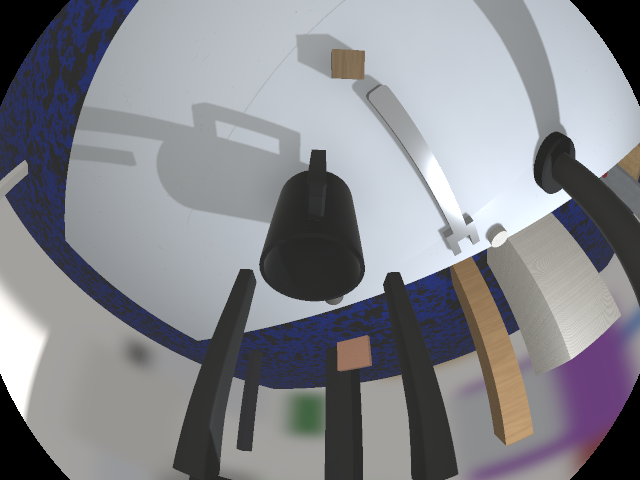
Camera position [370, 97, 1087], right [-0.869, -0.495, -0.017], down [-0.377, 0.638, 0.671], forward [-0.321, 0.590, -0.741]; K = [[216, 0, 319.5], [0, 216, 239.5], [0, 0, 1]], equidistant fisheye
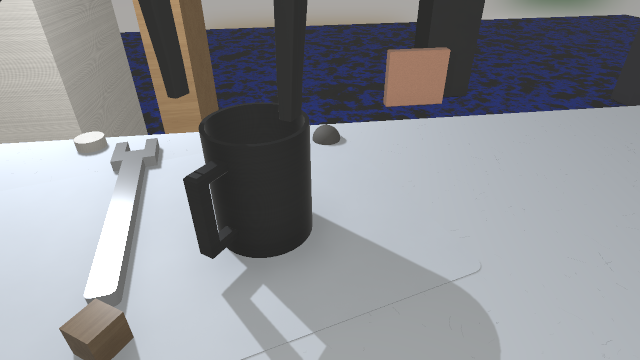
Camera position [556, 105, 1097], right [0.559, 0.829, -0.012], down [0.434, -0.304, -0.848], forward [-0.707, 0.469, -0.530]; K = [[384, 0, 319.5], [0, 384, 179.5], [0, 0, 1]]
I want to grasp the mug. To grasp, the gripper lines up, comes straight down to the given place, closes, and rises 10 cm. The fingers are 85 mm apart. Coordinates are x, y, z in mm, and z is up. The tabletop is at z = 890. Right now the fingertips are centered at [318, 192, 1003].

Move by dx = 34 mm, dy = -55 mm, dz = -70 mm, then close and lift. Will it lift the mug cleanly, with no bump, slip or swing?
No.

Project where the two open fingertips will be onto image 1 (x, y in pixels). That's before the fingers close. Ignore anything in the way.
[260, 143] and [376, 145]

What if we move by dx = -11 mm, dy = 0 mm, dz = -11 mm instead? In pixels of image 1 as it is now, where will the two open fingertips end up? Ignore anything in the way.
[273, 269] and [393, 271]

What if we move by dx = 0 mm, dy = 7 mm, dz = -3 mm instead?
[253, 278] and [377, 281]

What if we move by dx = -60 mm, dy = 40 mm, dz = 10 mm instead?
[307, 332] and [403, 330]

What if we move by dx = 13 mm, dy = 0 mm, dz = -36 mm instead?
[249, 232] and [362, 234]

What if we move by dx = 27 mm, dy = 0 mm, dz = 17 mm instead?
[208, 282] and [354, 289]

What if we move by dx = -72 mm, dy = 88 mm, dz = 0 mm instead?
[297, 341] and [376, 340]

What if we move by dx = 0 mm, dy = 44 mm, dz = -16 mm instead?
[244, 288] and [345, 292]

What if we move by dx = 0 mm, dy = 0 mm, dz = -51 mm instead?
[269, 226] and [372, 229]
